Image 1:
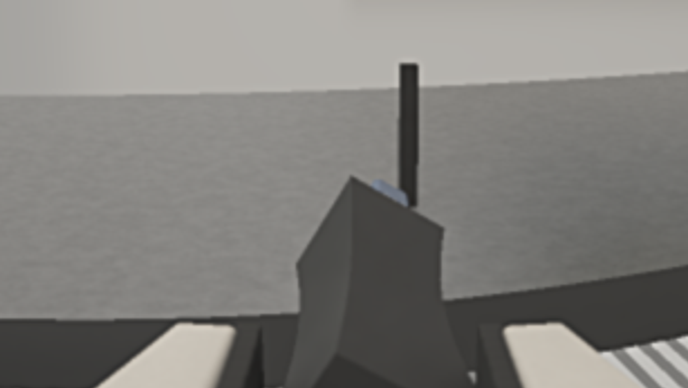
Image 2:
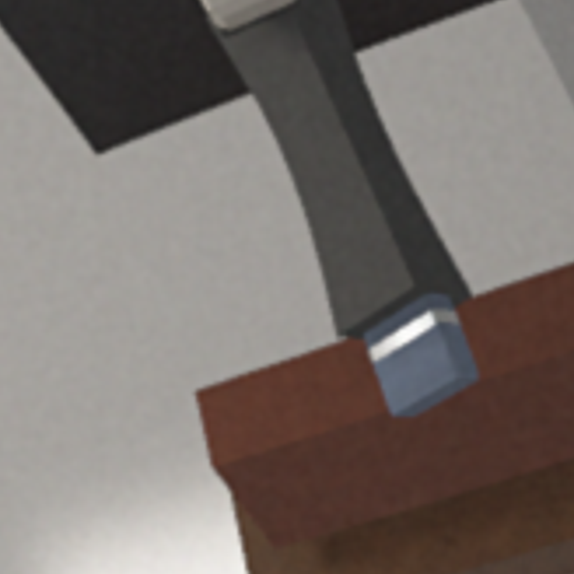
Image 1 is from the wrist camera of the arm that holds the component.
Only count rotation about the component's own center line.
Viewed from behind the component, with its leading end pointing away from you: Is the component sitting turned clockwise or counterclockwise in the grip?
clockwise

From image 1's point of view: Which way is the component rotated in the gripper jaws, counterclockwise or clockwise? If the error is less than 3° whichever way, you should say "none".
clockwise
